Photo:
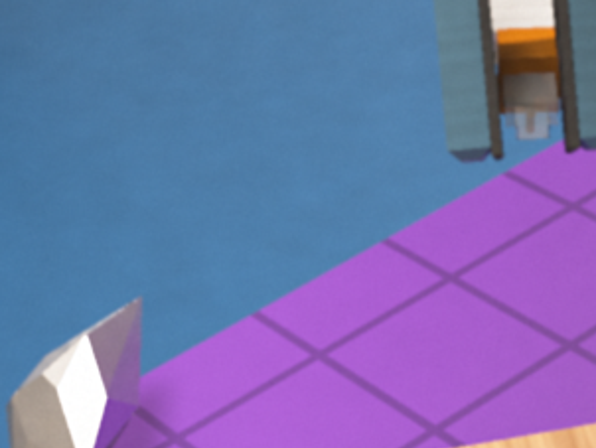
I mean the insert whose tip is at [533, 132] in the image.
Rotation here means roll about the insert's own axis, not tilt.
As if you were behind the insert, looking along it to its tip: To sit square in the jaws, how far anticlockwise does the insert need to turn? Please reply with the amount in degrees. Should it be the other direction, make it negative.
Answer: -4
